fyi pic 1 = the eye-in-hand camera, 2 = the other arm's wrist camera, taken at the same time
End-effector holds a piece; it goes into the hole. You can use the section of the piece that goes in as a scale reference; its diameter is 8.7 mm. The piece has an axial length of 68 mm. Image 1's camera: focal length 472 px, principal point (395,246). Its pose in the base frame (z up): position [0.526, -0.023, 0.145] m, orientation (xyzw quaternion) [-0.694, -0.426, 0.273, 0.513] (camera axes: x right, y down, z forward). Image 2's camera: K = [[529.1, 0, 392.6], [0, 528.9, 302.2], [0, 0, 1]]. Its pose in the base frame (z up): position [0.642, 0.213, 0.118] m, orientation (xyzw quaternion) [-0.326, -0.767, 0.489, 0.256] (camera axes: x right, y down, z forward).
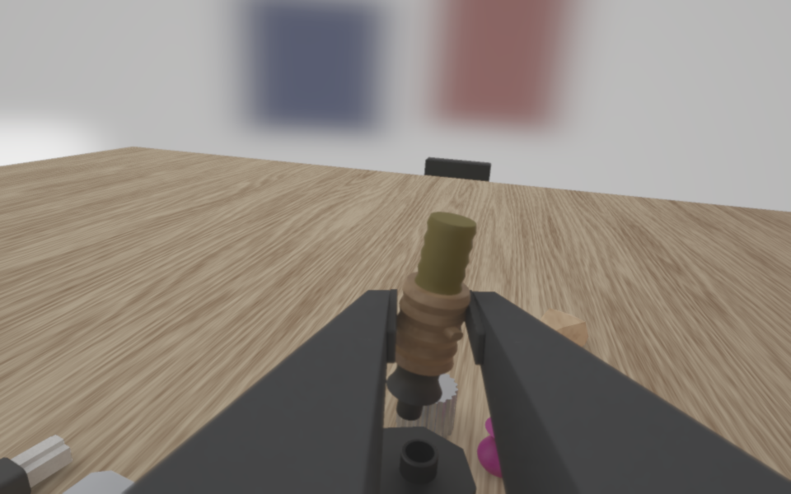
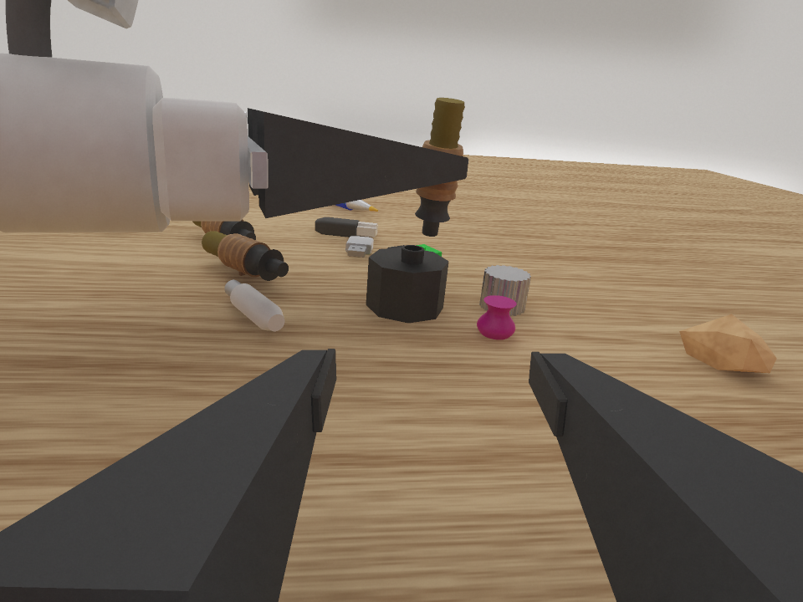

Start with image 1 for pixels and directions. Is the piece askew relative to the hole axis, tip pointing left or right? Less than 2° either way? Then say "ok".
left
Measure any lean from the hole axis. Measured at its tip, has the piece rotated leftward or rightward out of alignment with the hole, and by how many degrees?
Leftward, 7°
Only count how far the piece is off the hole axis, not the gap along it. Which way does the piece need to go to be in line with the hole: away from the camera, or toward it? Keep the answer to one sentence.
It needs to go toward the camera.
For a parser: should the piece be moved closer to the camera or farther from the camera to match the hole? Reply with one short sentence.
It should be moved closer to the camera.
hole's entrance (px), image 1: (419,451)
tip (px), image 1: (408,412)
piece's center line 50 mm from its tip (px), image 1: (440,276)
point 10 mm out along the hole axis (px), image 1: (422,425)
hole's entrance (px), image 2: (413,248)
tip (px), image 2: (429,233)
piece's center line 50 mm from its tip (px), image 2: (444,139)
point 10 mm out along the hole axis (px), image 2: (414,229)
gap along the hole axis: 6.6 mm
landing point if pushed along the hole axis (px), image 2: (428,245)
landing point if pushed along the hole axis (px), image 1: (407,428)
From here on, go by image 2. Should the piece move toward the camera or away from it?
toward
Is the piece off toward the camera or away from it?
away
